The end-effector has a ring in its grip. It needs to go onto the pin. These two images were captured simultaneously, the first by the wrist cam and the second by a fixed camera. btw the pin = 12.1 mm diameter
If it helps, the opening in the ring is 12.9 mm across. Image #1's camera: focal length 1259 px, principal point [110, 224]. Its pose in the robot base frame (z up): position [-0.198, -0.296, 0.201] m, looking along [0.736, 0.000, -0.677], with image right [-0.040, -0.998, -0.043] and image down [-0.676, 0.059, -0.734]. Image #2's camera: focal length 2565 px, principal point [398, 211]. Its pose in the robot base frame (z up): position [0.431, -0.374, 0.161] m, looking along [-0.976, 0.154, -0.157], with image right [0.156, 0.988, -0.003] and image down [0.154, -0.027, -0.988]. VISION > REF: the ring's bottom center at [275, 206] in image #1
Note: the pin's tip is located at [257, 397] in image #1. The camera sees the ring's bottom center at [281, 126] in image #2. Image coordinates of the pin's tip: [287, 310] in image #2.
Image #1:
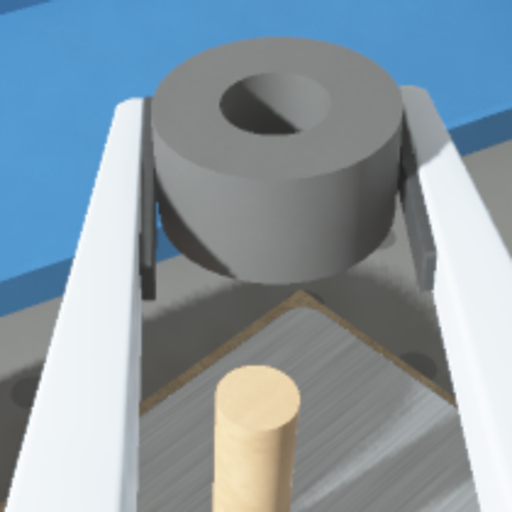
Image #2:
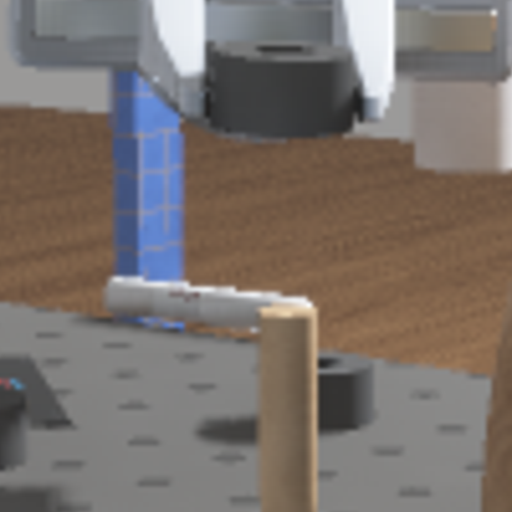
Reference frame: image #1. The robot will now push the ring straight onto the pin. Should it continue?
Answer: No. Swing the ring's upper end 3 deg to the right and 2 deg nearer to the camera, pivoting on its bottom. Shift the ring 0.9 mm to the left and 0.7 mm further from the camera. Then slide it straight on.
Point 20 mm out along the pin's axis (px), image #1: [262, 301]
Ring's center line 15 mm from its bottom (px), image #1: [275, 106]
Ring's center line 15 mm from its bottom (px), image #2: [283, 52]
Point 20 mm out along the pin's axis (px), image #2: [286, 214]
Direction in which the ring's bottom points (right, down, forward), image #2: [-0.05, 0.98, 0.20]
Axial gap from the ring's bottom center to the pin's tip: 37.9 mm
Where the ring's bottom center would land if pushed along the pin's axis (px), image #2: [283, 309]
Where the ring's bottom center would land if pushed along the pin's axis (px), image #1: [263, 401]

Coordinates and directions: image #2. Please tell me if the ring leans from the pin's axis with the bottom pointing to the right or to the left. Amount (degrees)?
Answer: Left, 3 deg

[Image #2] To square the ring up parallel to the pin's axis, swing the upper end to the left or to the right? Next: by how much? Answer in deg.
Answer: Left, 3 deg

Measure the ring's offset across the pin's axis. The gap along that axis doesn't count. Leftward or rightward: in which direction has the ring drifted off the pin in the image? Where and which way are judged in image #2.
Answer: Leftward
